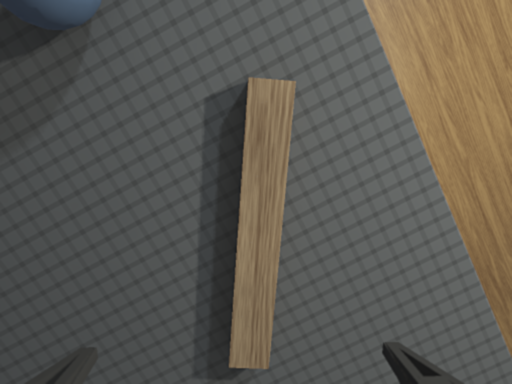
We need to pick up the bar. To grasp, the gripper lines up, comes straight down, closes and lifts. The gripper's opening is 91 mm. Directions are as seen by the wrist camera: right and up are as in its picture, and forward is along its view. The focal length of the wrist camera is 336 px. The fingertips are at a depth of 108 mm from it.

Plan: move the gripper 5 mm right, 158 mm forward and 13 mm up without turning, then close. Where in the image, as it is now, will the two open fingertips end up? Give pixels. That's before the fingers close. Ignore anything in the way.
(198, 239) and (313, 238)

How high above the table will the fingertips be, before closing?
19 mm

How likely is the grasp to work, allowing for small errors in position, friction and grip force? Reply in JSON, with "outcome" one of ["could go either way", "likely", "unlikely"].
{"outcome": "could go either way"}
